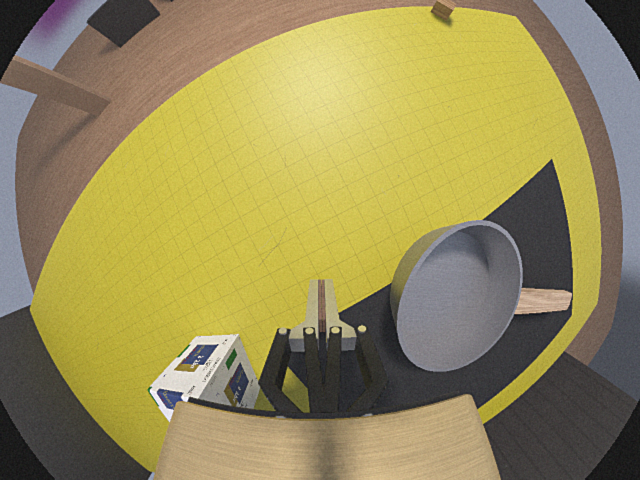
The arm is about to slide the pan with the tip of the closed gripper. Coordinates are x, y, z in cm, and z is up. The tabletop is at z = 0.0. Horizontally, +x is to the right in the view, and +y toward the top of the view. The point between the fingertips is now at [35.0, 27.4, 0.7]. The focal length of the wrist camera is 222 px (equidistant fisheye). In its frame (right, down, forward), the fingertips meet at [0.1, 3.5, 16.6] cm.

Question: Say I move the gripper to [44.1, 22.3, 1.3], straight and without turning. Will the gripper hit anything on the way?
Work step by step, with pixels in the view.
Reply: Path of the gripper's tip: [321, 286] to [424, 338]
Height above the table: 0.7 cm to 1.3 cm
After 5.1 cm, a finger hits the pan at [400, 339].
Answer: Yes
